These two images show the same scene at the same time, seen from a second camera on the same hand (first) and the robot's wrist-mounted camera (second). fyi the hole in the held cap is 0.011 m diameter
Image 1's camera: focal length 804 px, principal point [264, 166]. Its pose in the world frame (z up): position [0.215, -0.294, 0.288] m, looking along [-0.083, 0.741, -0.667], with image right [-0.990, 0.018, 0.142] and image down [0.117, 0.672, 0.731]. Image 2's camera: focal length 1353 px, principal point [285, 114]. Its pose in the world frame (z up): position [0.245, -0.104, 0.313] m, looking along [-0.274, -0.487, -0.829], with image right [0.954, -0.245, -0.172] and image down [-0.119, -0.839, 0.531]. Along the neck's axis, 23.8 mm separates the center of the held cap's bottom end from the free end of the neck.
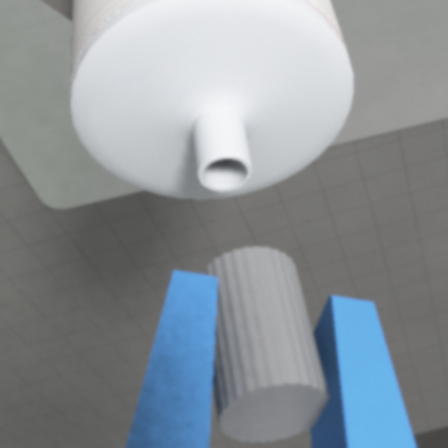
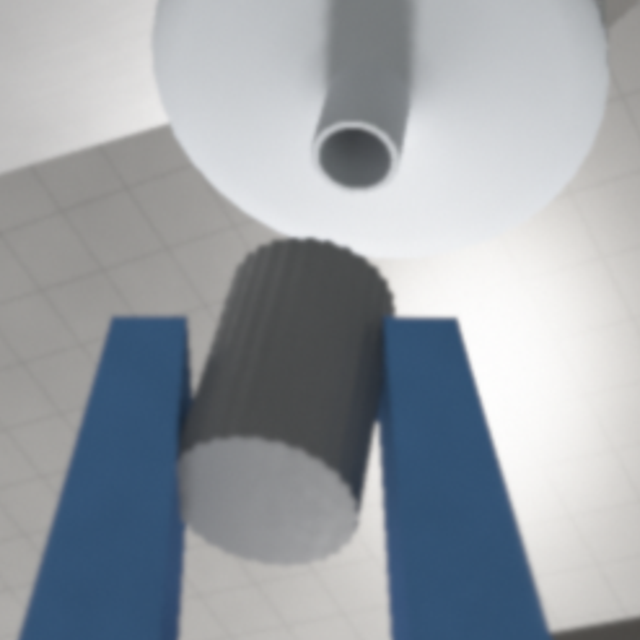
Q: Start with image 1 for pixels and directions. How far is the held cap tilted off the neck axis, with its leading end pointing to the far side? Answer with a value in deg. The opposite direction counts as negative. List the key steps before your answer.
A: If it were straight, the held cap would be seen about 56° from end-on
It's seen about 53° from end-on
Its rear end leans 56 - 53 = 3° to the near side, so its leading end points to the far side
So: 3

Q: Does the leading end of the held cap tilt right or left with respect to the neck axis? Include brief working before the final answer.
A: Leading end at [247, 278]
20 mm back along its center line: [269, 386]
If it were straight, that would be at [265, 390]
The difference has a component of 4.6 px right
At about 6.8 px/mm, that's 4.6 / 6.8 = 0.7 mm
Its rear end leans asin(0.7 / 20) = 2° that way, so its leading end points left
So: left

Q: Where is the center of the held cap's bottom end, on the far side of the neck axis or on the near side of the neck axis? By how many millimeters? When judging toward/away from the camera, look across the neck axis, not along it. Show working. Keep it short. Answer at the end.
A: Image 1: leading end at [247, 278], neck at [225, 174]
Image 2: leading end at [313, 300], neck at [354, 158]
Let g be the gap along the axis, d the offset away from image 1's camera, and s the offset to the right in image 1
s ≈ 1.1 mm
In image 1 it looks 17.5 mm out along the axis: 0.75 g + 0.67 d = 17.5
In image 2 it looks 14.3 mm out along the axis: 0.57 g - 0.73 d + 0.36 s = 14.3
Solving: g = 23.8 mm, d = -0.5 mm
So: near side, 0.5 mm

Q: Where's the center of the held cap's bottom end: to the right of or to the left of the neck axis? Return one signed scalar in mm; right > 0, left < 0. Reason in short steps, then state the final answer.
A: Leading end at [247, 278], neck at [225, 174]
Gap along the axis ≈ 23.8 mm
Pushed straight on, it lands at [231, 172]
Its miss has a component of 6.1 px right
Scale that way ≈ 5.44 px/mm
Offset = 6.1 / 5.44 = 1.1 mm
So: 1.1
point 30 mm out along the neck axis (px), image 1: [245, 313]
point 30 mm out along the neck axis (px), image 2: [313, 339]
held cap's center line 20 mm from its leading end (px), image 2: [272, 461]
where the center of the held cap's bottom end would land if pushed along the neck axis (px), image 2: [346, 162]

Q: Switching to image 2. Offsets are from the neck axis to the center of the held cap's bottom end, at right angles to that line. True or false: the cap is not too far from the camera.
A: False

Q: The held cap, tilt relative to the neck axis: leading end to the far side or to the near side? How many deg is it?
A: near side, 3°

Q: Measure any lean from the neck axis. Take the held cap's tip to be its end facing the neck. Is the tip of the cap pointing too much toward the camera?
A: Yes
